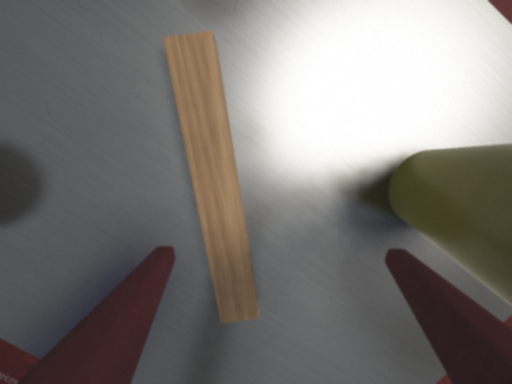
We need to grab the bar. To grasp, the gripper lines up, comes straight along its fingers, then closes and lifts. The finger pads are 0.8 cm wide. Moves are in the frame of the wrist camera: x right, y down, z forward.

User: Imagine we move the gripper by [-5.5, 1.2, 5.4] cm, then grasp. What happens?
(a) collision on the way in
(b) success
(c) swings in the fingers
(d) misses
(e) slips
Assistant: a

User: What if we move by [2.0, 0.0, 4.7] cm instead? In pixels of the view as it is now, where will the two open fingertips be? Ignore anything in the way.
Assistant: [239, 232] and [377, 233]
